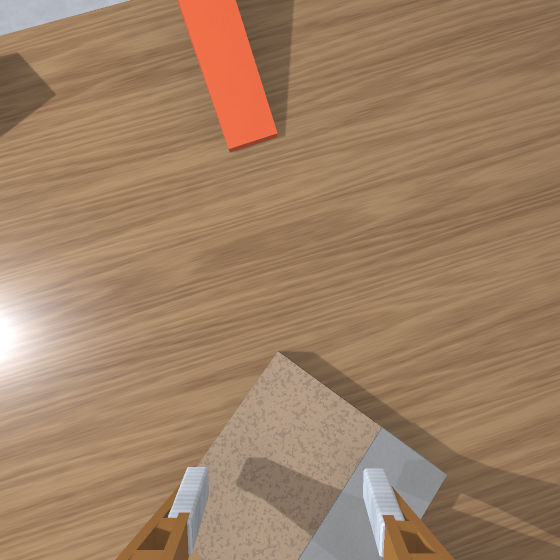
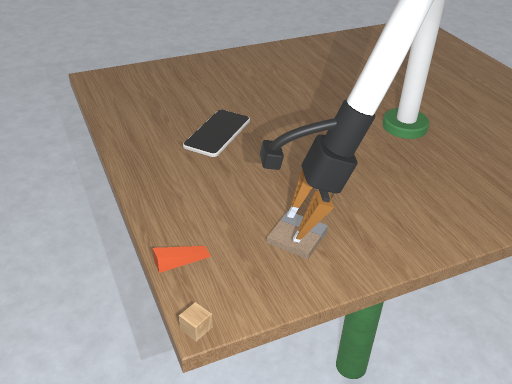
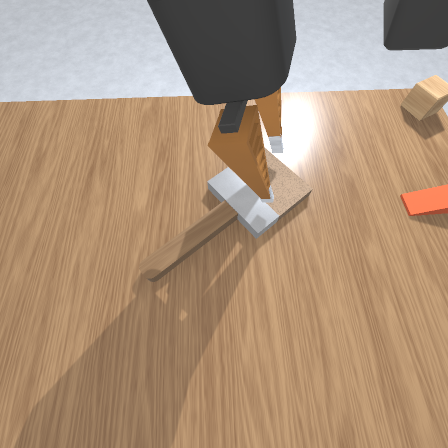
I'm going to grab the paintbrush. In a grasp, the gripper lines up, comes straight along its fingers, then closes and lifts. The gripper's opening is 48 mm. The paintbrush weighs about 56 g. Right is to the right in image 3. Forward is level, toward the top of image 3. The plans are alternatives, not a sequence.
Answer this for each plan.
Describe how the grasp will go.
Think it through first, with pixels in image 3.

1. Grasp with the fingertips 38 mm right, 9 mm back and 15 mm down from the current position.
Open fingertips: (308, 213) and (314, 171)
Their height above the table: 10 mm
Way in: clear.
The fingers overlap it by 4 mm from their tips.
They meet a corner or a slope.
That's too steep for friction to hold.
Answer: It slips out as the fingers close.

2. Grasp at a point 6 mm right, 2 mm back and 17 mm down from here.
Open fingertips: (272, 207) and (280, 166)
Their height above the table: 8 mm
Way in: a finger hits the paintbrush at (265, 204).
Answer: A finger hits the paintbrush on the way in.

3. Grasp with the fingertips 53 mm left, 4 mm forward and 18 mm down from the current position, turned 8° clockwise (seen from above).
Open fingertips: (205, 200) and (224, 162)
Their height above the table: 7 mm
Way in: clear.
The fingers overlap it by 7 mm from their tips.
They meet a corner or a slope.
That's too steep for friction to hold.
Answer: It slips out as the fingers close.

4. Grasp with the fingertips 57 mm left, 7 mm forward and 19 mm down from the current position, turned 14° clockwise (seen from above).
Open fingertips: (198, 197) and (222, 162)
Their height above the table: 6 mm
Way in: clear.
The fingers overlap it by 6 mm from their tips.
They meet a corner or a slope.
That's too steep for friction to hold.
Answer: It slips out as the fingers close.

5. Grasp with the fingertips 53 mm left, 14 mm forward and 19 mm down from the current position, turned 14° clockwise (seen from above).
Open fingertips: (203, 191) and (226, 156)
Their height above the table: 6 mm
Way in: clear.
The fingers overlap it by 6 mm from their tips.
They only catch its edge, so the first finger pushes it aside.
Answer: A finger catches its edge, and pushes it aside.

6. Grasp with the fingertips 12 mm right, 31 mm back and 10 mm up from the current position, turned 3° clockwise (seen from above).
Open fingertips: (286, 224) and (298, 175)
Their height above the table: 35 mm
Way in: clear.
Between the pads: nothing. They close 23 mm short of it.
Answer: The fingers miss it, and close on air.

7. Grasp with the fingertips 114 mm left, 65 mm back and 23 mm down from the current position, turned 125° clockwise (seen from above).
Open fingertips: (129, 231) and (159, 271)
Their height above the table: 2 mm
Way in: a finger hits the paintbrush at (166, 262).
Answer: A finger hits the paintbrush on the way in.

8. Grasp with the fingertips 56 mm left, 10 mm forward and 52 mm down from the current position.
Open fingertips: (207, 213) and (218, 177)
Their height above the table: -27 mm
Way in: a finger hits the table at (205, 159).
Answer: A finger hits the table on the way in.
